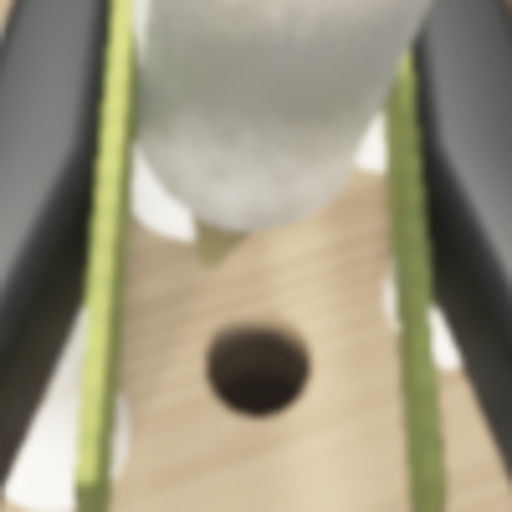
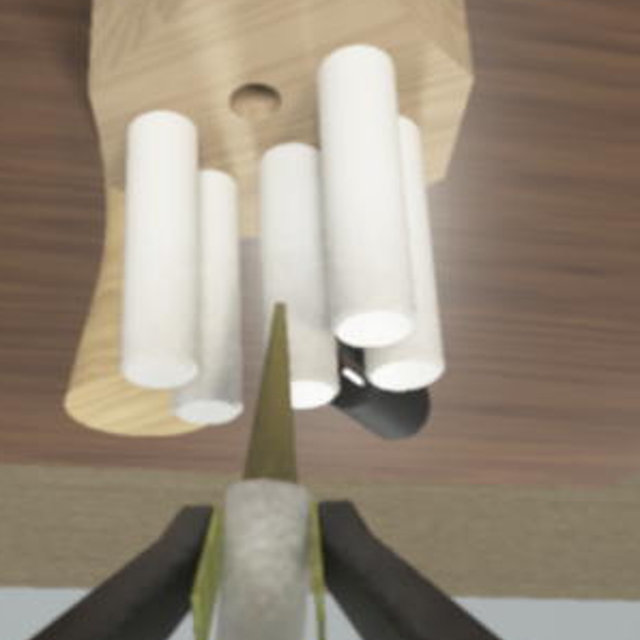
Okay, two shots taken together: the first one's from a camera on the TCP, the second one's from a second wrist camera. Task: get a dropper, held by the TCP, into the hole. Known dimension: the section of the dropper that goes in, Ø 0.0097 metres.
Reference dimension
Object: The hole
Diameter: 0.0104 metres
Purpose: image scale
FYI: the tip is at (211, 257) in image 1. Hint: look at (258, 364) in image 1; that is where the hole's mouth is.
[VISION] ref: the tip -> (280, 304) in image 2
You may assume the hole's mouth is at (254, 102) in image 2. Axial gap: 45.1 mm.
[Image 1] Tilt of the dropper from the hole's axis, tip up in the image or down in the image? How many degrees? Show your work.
Tip at (211, 257)
50 mm back along its center line: (271, 41)
If it were straight, that would be at (192, 53)
The difference has a component of 13.7 px up in the image
At about 17.31 px/mm, that's 13.7 / 17.31 = 0.8 mm
Its tail end leans asin(0.8 / 50) = 1° that way, so its tip points down in the image
So: 1 deg down
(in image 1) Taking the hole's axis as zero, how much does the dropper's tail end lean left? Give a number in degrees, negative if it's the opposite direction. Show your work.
Tip at (211, 257)
50 mm back along its center line: (271, 41)
If it were straight, that would be at (192, 53)
The difference has a component of 78.5 px right
At about 18.2 px/mm, that's 78.5 / 18.2 = 4.3 mm
Its tail end leans asin(4.3 / 50) = 5° that way, so its tip points left
So: -5
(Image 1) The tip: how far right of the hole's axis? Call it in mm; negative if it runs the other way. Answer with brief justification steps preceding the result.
Tip at (211, 257), hole at (258, 364)
Gap along the axis ≈ 45.1 mm
Pushed straight in, it lands at (220, 363)
Its miss has a component of 37.5 px left
Scale that way ≈ 10.53 px/mm
Offset = 37.5 / 10.53 = 3.6 mm
So: -3.6
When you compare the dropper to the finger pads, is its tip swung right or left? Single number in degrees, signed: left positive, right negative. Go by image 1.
5
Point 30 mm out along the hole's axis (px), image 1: (258, 299)
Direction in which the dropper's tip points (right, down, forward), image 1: [-0.09, 0.36, 0.93]
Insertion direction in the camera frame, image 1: [0.00, 0.35, 0.94]
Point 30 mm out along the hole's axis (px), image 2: (258, 232)
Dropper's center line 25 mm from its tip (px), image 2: (272, 435)
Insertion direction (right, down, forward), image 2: [-0.01, -0.93, 0.35]
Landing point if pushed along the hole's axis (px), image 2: (273, 101)
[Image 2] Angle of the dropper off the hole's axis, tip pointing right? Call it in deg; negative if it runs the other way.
5
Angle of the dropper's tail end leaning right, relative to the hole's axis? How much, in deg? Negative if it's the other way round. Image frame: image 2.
-5
